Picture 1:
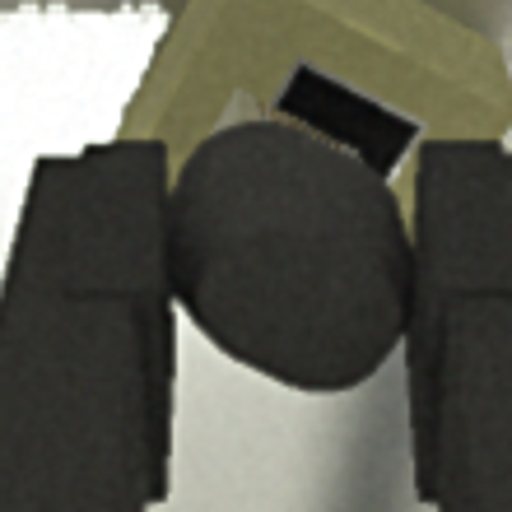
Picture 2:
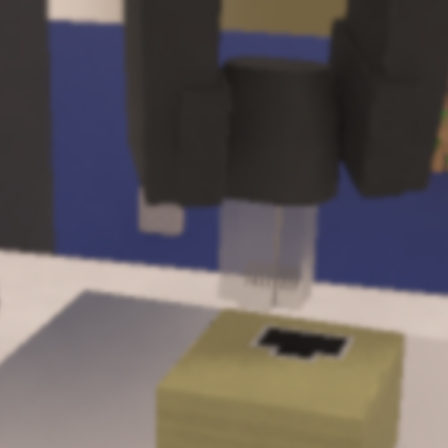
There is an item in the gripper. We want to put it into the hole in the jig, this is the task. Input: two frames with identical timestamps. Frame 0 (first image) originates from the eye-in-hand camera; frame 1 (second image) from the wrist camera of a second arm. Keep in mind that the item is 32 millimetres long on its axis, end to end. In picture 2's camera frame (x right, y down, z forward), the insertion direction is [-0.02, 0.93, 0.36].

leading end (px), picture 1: (278, 152)
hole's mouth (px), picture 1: (341, 128)
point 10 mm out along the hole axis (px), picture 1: (346, 174)
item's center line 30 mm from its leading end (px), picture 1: (297, 298)
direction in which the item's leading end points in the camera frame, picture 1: [-0.04, -0.42, 0.91]
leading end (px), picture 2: (265, 298)
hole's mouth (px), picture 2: (302, 341)
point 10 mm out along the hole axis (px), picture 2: (305, 275)
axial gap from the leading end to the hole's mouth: 6.7 mm
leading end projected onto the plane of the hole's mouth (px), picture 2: (263, 342)
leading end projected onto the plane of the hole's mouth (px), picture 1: (277, 122)
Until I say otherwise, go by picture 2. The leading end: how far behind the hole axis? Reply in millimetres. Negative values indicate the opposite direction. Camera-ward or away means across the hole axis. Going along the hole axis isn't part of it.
-0.8
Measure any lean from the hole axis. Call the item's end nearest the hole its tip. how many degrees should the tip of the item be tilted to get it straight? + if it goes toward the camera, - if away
-3°
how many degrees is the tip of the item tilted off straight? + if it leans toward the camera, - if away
+3°
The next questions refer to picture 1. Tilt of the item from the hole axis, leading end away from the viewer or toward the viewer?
away
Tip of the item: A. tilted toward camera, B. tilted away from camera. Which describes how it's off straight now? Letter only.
B
